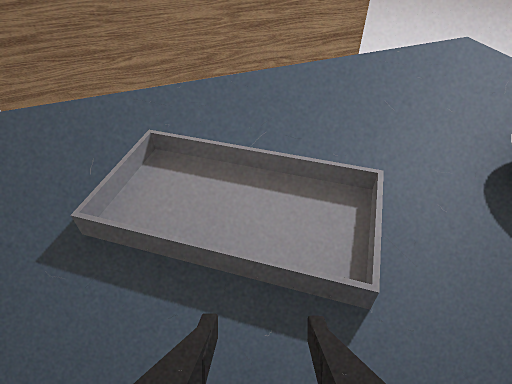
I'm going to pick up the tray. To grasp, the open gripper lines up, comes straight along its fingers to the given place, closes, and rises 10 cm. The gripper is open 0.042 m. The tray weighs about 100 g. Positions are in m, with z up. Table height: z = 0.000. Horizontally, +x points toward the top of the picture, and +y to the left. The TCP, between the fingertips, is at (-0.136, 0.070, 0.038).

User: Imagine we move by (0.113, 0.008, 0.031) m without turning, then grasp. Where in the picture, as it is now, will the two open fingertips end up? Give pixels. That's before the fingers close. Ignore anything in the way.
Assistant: (216, 132) and (281, 132)

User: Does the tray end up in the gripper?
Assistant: No
